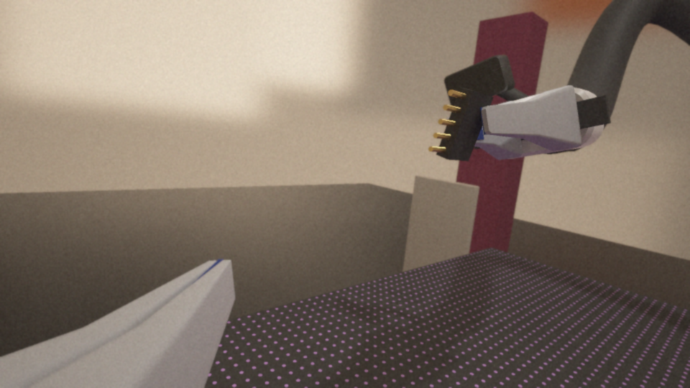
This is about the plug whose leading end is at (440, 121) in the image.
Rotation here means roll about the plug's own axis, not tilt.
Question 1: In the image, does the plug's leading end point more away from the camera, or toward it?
toward
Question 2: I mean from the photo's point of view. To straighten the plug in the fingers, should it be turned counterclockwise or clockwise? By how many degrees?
counterclockwise, 30°
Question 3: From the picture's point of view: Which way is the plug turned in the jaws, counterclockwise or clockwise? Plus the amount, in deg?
clockwise, 30°
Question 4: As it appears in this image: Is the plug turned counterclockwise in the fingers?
no
